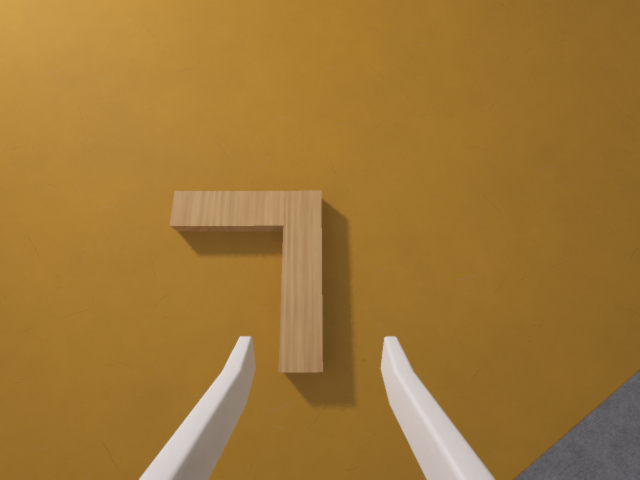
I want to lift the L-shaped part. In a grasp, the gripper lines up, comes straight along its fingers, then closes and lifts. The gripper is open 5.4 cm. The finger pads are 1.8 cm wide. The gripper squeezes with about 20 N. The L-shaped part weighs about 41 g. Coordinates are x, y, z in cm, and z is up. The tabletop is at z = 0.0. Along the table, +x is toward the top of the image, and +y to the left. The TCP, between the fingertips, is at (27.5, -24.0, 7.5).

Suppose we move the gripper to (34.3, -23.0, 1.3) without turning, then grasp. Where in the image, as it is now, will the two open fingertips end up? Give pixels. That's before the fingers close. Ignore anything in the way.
(264, 241) and (342, 242)

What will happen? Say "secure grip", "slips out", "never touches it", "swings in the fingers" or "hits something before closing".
secure grip
